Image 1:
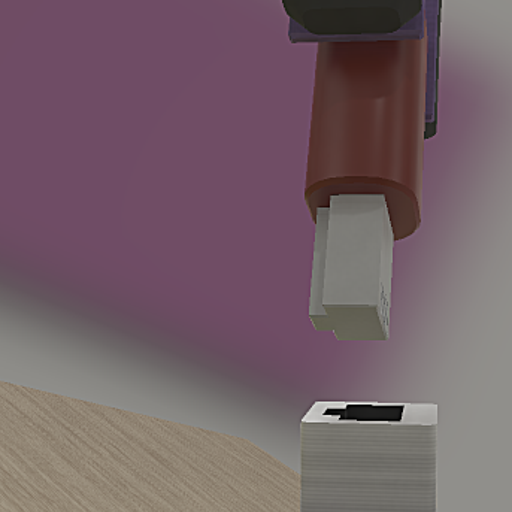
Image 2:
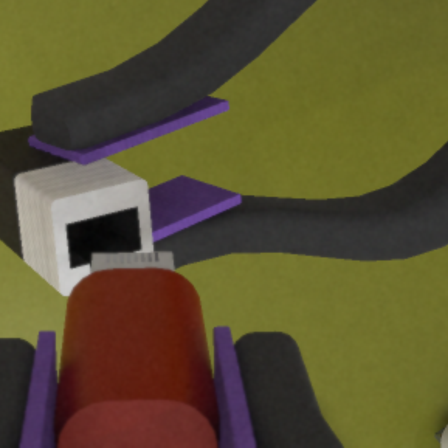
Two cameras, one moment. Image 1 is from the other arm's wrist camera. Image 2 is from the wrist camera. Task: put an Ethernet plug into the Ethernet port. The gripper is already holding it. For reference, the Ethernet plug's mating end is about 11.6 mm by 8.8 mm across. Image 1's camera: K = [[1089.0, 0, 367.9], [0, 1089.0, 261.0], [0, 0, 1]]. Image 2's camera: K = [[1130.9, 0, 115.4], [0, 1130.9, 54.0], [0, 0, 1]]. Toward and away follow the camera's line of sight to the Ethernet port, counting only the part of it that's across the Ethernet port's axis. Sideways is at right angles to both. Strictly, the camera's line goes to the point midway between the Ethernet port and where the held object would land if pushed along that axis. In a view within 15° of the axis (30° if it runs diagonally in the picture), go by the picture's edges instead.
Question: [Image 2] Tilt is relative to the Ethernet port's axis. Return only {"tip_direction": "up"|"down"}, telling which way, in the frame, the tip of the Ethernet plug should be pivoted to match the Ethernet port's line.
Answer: {"tip_direction": "down"}
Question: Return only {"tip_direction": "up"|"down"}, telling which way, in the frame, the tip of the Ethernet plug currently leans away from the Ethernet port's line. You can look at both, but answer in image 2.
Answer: {"tip_direction": "up"}
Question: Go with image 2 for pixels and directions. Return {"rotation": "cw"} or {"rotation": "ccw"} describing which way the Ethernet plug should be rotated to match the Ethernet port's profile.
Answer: {"rotation": "ccw"}
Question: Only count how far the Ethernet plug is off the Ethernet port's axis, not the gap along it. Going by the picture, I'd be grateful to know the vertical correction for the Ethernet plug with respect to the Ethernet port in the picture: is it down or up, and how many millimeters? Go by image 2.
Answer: Up, 1.9 mm
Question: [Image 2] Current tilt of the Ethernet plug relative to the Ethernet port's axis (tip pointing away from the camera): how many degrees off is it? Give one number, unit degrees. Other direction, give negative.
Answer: 19
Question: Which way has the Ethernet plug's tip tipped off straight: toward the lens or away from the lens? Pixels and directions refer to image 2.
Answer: Away from the lens, by 19°.
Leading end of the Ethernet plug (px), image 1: (356, 324)
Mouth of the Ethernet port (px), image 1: (372, 412)
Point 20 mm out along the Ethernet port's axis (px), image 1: (374, 247)
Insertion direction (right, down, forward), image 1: [-0.01, 1.00, 0.02]
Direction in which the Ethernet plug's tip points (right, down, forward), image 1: [-0.05, 0.91, -0.41]
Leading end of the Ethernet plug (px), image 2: (132, 273)
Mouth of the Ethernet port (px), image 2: (104, 237)
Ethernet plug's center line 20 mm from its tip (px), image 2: (134, 333)
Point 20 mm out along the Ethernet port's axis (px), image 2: (164, 279)
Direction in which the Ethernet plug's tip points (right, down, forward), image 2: [0.00, -0.19, 0.98]
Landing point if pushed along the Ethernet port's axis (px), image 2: (102, 251)
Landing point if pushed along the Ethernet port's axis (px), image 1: (355, 411)
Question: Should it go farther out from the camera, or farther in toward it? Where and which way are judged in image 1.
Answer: Farther in toward the camera, 0.7 mm.
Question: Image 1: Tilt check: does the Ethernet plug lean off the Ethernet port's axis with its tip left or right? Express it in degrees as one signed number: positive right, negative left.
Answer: -2
